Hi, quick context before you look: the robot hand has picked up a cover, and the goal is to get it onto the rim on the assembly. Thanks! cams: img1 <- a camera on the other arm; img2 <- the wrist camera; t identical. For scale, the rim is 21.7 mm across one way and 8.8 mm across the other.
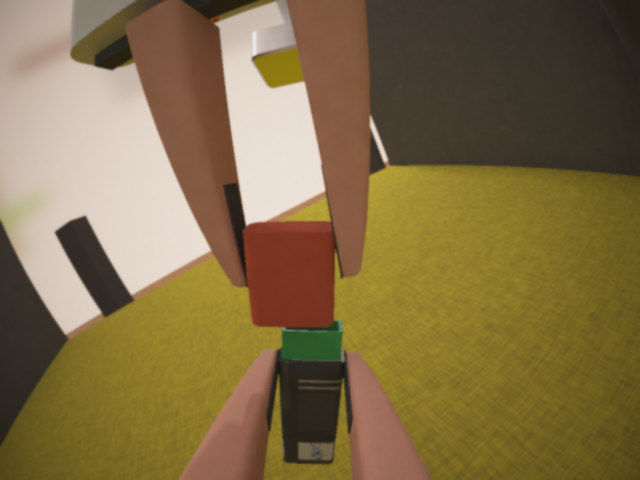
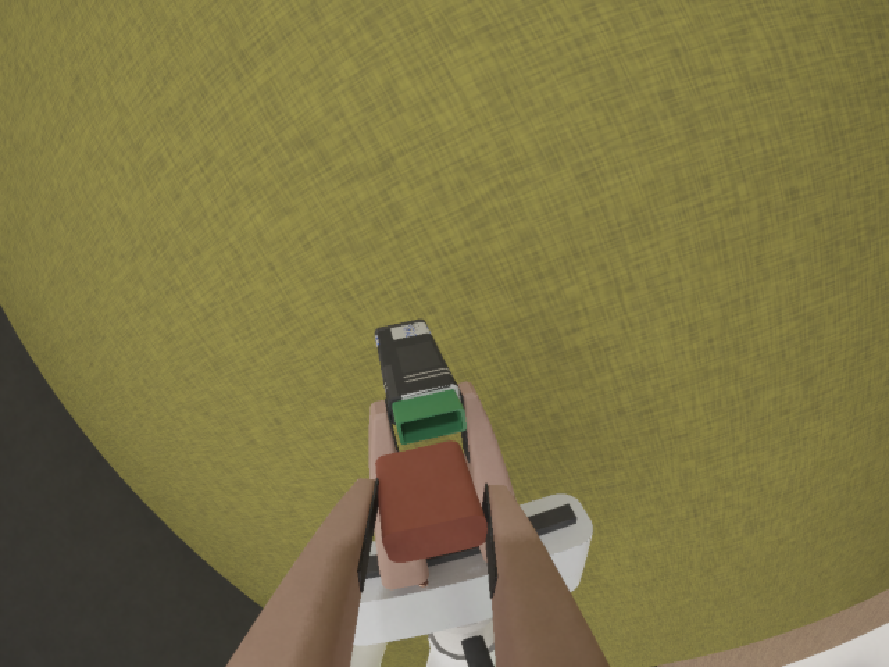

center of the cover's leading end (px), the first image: (293, 316)
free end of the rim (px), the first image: (312, 325)
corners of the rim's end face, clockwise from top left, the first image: (283, 318), (341, 320), (343, 332), (280, 330)
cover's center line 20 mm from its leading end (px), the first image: (290, 259)
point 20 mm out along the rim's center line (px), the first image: (313, 273)
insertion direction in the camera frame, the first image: [-0.03, 0.96, 0.26]
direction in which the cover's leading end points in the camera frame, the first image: [0.01, 0.95, 0.30]
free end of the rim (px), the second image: (432, 426)
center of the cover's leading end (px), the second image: (420, 463)
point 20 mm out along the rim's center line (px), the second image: (445, 466)
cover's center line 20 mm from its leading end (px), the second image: (430, 511)
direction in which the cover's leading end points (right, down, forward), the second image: [-0.17, -0.41, 0.90]
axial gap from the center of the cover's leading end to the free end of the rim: 7.4 mm
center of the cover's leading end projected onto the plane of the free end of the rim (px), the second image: (416, 449)
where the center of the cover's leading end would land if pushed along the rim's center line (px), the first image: (293, 335)

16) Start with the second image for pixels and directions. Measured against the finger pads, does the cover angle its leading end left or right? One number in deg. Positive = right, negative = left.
-10.7

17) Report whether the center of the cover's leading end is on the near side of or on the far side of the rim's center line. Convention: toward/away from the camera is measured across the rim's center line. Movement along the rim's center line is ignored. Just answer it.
far side

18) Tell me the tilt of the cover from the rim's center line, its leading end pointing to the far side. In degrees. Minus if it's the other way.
-2.1

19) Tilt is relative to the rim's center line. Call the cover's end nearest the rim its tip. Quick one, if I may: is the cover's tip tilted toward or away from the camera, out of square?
Toward

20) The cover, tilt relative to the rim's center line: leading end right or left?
right

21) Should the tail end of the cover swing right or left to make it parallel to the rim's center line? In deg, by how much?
2.2° right

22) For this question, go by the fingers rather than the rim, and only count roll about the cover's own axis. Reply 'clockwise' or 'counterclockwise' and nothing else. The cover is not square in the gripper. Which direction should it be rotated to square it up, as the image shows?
clockwise

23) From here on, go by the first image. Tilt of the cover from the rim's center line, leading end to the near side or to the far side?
far side

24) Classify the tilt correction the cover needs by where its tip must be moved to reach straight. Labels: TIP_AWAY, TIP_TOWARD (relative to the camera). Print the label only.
TIP_TOWARD
